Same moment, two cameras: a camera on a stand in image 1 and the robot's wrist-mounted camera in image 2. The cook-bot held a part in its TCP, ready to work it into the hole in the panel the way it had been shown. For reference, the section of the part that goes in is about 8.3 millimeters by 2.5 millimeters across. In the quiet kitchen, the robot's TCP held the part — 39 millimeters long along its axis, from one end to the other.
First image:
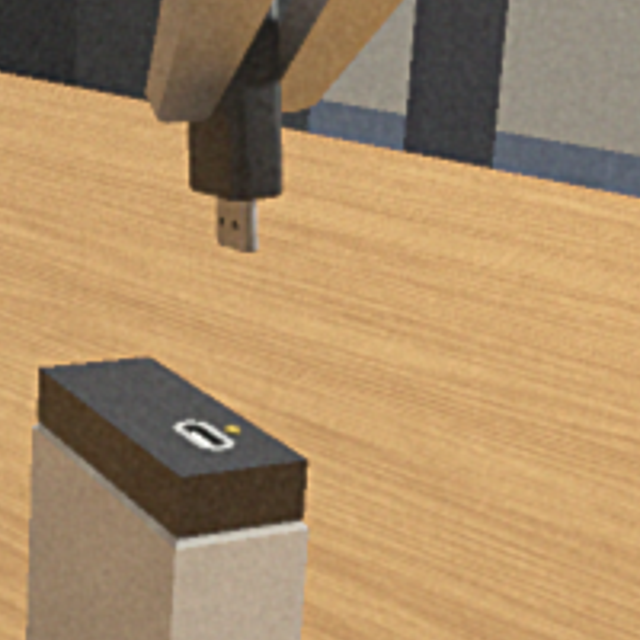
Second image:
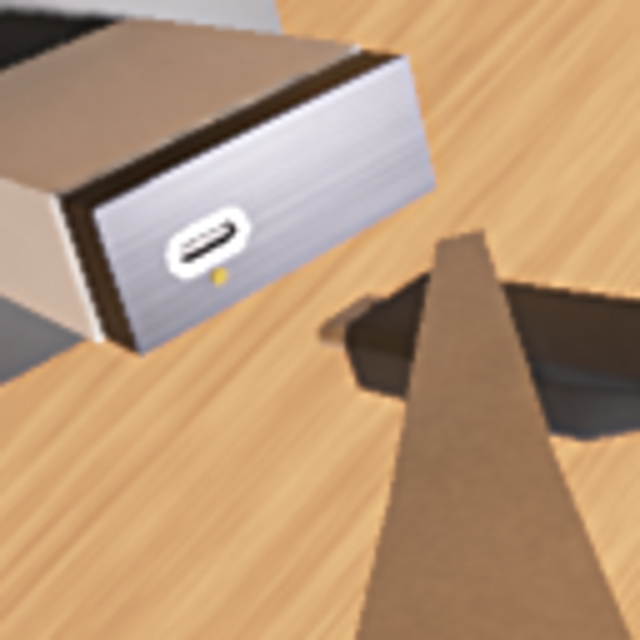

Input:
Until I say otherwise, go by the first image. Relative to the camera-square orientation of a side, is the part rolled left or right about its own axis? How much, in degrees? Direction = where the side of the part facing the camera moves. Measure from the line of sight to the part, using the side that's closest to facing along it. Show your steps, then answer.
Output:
Across its tip, its midline runs from (229, 249) to (246, 246)
Square to the camera, that would run from (227, 248) to (247, 247)
So it's rolled about 29° right
Answer: 29 deg right
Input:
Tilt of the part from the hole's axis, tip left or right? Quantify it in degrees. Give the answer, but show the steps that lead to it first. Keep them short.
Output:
Tip at (237, 247)
20 mm back along its center line: (232, 90)
If it were straight, that would be at (247, 90)
The difference has a component of 14.8 px left
At about 8.06 px/mm, that's 14.8 / 8.06 = 1.8 mm
Its back end leans asin(1.8 / 20) = 5° that way, so its tip points right
Answer: 5 deg right
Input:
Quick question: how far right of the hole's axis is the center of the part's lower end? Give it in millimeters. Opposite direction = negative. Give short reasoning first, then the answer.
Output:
Tip at (237, 247), hole at (203, 435)
Gap along the axis ≈ 25.6 mm
Pushed straight in, it lands at (226, 438)
Its miss has a component of 22.6 px right
Scale that way ≈ 7.64 px/mm
Offset = 22.6 / 7.64 = 3.0 mm
Answer: +3.0
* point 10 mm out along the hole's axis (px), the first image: (207, 362)
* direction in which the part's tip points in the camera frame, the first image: [0.04, 0.98, 0.20]
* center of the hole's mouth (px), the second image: (208, 242)
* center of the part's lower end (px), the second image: (345, 319)
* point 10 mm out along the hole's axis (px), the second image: (261, 259)
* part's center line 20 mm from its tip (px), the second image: (498, 348)
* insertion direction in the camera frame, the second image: [-0.66, -0.11, 0.75]
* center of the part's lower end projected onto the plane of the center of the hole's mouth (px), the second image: (199, 267)
